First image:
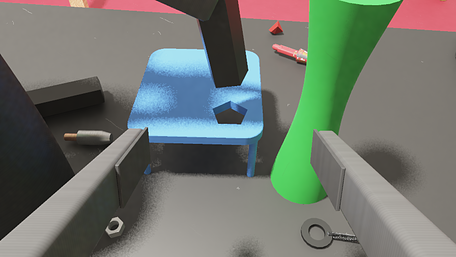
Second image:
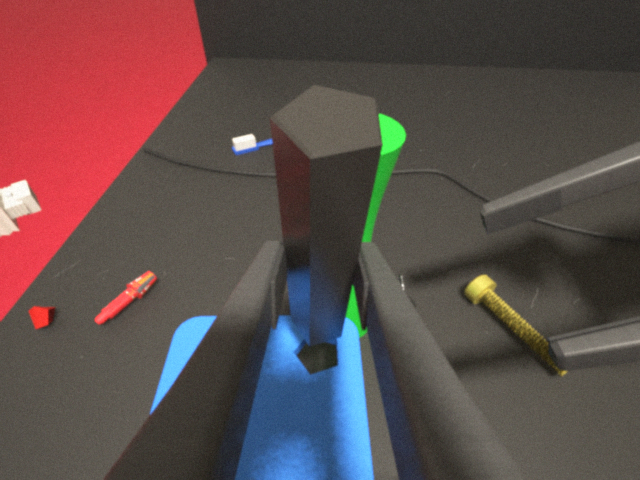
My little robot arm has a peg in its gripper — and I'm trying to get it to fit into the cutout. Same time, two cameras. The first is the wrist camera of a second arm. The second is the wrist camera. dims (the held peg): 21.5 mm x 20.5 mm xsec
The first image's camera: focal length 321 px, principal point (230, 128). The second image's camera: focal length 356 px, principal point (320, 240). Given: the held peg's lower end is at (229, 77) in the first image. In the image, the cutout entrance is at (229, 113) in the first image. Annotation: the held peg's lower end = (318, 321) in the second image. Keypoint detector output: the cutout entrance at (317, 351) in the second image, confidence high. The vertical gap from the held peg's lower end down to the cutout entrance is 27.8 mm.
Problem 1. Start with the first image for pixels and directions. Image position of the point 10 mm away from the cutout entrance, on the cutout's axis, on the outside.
(230, 100)
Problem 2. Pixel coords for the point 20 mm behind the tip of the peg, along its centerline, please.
(222, 45)
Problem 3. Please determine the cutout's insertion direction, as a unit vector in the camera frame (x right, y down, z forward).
[-0.01, 0.69, 0.72]
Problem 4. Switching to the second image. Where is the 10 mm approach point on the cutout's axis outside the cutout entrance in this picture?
(318, 341)
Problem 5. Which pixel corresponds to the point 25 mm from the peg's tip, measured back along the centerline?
(320, 294)
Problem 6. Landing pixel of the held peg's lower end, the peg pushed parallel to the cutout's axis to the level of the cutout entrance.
(318, 353)
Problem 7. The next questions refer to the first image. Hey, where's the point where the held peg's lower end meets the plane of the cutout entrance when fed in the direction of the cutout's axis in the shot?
(228, 113)
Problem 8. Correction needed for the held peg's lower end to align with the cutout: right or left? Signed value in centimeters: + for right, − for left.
0.07
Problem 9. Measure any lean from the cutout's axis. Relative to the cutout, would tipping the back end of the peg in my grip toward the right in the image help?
Yes
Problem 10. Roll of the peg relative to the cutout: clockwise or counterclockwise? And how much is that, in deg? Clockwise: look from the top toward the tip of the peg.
2° clockwise
